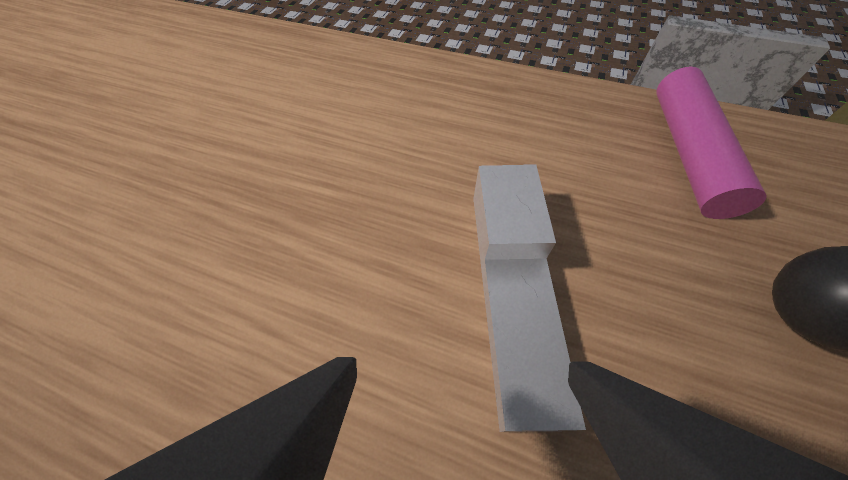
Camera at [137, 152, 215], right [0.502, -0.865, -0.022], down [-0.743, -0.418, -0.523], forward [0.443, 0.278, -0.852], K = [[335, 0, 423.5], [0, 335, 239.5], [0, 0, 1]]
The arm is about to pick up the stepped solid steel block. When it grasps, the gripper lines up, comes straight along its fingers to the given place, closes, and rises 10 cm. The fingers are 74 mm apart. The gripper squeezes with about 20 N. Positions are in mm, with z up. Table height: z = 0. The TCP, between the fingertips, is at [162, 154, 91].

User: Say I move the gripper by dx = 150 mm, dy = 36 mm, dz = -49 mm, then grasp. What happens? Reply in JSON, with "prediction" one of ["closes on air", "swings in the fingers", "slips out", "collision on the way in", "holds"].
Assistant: {"prediction": "closes on air"}
